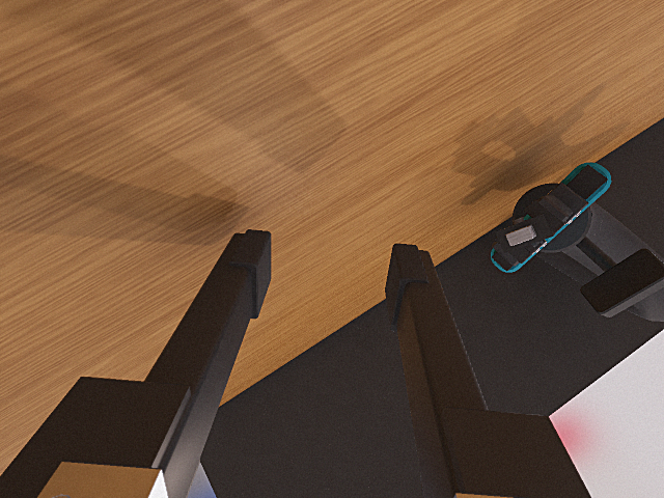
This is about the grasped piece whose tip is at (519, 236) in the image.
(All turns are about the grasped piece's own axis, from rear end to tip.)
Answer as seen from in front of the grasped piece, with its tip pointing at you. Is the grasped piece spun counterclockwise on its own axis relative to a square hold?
no

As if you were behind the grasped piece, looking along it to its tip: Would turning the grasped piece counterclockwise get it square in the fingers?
no

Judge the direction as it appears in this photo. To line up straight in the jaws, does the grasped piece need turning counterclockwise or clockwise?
counterclockwise
